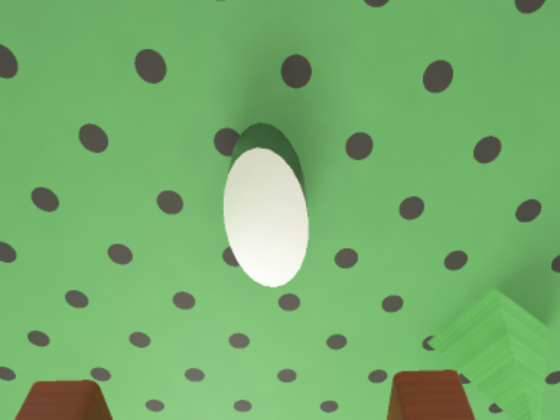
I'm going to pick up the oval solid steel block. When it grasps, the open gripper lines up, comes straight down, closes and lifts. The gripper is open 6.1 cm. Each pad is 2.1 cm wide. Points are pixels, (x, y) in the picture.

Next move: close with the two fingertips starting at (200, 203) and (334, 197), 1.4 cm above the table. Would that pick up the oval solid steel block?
Yes
